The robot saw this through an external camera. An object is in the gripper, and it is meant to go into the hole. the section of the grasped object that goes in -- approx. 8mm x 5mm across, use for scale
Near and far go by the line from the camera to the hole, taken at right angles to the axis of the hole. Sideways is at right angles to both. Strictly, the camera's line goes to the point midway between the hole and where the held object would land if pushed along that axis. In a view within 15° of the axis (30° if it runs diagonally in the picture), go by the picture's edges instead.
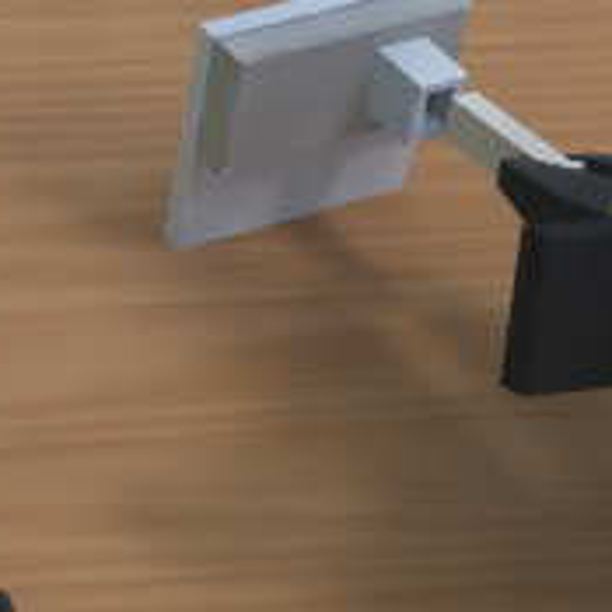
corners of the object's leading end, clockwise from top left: [450, 96], [474, 90], [466, 130], [442, 136]
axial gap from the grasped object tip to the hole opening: 0.003 m
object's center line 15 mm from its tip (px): [515, 156]
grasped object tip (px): [458, 113]
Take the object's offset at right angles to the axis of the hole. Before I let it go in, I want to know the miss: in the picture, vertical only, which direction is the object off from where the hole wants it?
Up
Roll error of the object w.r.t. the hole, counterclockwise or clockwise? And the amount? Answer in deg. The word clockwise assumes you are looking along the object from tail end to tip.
Can't tell exactly from this view: somewhere between 5° clockwise and 24° counterclockwise. I'd look again from closer, or from another side.
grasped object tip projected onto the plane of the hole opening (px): [448, 104]
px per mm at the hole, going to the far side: 3.6
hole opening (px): [437, 110]
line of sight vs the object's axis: 51°
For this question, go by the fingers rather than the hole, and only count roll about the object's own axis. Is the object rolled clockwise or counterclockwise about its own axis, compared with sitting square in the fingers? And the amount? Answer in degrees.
Unclear from this view: somewhere between 1° counterclockwise and 29° counterclockwise. I'd look again from closer, or from another side.
